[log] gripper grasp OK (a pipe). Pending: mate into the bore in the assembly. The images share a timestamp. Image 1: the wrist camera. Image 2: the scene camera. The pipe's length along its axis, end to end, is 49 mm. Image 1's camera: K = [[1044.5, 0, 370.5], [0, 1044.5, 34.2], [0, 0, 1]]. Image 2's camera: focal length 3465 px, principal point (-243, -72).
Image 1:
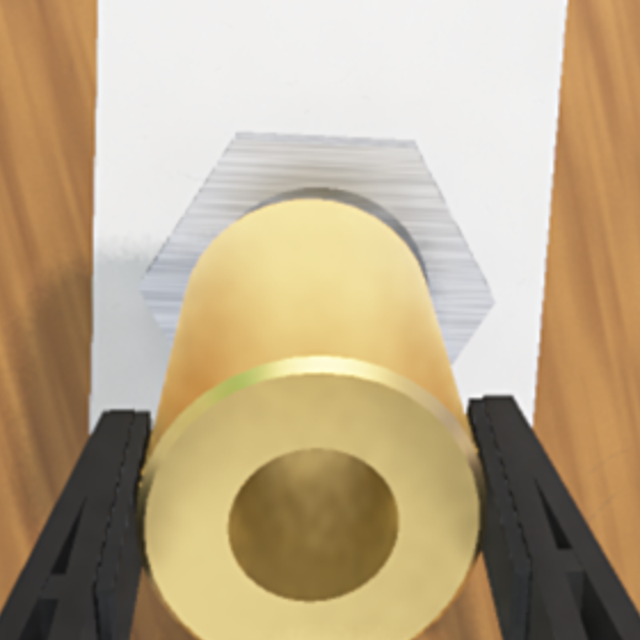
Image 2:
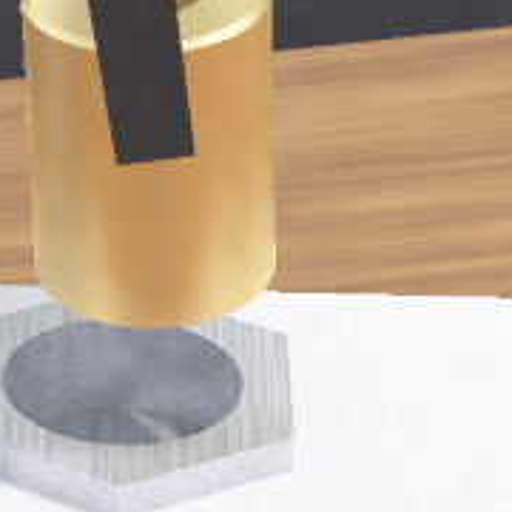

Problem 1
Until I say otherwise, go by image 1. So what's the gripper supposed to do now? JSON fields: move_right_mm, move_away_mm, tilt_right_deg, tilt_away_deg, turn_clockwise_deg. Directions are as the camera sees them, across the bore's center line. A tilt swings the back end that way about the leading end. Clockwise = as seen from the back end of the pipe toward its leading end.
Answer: {"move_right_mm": 1.4, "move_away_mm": 4.9, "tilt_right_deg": -3, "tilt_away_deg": -2, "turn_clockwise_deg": 0}
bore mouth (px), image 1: (317, 295)
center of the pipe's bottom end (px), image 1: (307, 317)
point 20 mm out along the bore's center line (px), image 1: (314, 345)
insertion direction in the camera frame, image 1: [-0.03, -0.14, 0.99]
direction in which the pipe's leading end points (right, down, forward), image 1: [-0.07, -0.18, 0.98]
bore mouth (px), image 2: (121, 379)
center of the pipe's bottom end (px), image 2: (154, 261)
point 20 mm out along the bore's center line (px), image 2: (123, 271)
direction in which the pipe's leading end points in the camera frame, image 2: [0.08, 0.89, 0.45]
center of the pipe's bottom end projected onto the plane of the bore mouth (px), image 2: (152, 376)
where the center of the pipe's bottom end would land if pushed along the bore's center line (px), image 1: (311, 268)
